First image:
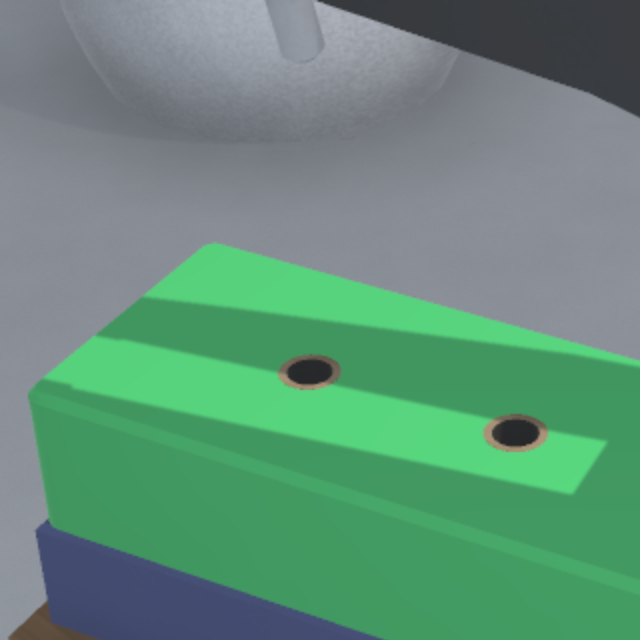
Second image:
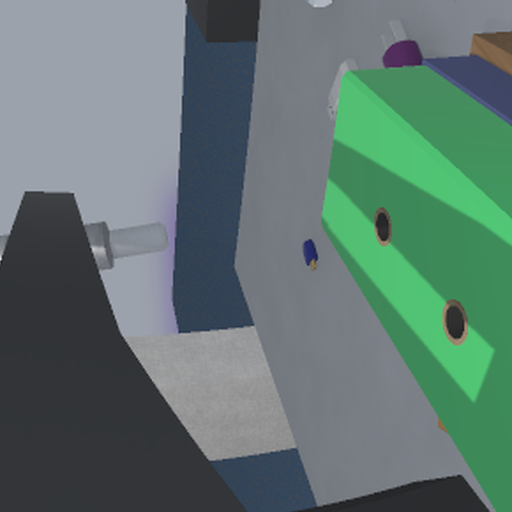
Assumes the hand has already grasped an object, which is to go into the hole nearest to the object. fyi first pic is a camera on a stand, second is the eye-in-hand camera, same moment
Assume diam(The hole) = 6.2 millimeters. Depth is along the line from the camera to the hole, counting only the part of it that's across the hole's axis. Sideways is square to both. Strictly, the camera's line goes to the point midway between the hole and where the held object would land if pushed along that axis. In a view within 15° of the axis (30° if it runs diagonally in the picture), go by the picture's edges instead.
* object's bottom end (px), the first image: (304, 53)
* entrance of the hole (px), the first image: (309, 372)
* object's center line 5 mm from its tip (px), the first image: (294, 19)
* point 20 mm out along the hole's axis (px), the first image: (300, 242)
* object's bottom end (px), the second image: (166, 235)
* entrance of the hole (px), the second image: (382, 226)
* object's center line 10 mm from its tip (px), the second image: (113, 244)
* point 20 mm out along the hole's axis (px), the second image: (291, 239)
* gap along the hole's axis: 4.49 cm
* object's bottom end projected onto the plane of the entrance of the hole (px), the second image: (386, 212)
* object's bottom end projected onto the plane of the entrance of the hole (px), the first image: (325, 358)
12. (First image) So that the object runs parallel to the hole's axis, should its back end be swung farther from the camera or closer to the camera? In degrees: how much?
7.7 degrees farther
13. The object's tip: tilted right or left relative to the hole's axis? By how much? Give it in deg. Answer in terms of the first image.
10.8 degrees right
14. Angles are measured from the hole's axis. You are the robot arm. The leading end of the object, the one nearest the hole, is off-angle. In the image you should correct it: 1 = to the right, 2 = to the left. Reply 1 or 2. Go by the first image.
2
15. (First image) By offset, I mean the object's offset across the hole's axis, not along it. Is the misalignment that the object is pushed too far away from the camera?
Yes
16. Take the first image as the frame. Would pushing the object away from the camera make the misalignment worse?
Yes
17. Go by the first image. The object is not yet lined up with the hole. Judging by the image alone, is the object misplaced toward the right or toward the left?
Toward the right
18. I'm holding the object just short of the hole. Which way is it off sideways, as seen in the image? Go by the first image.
Right.
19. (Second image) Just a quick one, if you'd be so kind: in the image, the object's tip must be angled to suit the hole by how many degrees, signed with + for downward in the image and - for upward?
+6.9°
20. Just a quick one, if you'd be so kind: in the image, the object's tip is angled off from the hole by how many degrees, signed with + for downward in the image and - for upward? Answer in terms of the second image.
-6.9°
